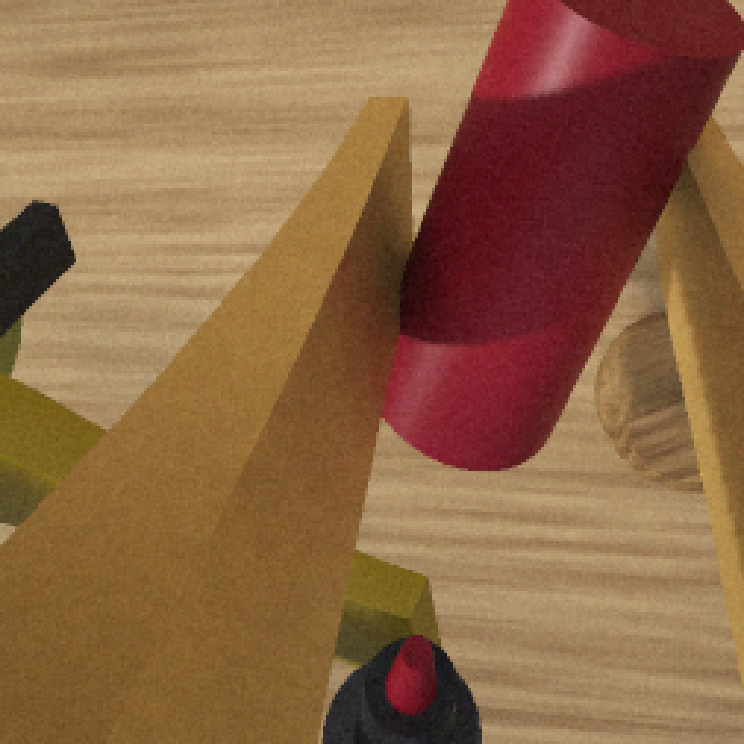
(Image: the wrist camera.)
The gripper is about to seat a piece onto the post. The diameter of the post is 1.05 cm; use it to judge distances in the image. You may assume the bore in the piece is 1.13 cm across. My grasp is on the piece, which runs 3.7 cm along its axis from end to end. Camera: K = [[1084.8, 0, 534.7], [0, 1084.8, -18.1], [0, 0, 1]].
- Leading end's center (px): (462, 389)
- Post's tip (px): (416, 651)
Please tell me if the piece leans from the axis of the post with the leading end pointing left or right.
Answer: Left
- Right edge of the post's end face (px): (432, 654)
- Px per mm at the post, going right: 10.2
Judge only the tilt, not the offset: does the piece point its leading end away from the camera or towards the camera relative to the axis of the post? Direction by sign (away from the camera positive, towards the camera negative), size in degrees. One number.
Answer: -8
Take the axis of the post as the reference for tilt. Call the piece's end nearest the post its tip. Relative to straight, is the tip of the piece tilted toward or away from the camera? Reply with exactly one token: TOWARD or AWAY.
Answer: TOWARD
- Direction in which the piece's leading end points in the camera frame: [-0.34, 0.85, 0.40]
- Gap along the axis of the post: 0.041 m
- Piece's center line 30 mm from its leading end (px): (601, 73)
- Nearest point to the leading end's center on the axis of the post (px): (460, 389)
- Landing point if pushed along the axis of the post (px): (418, 650)
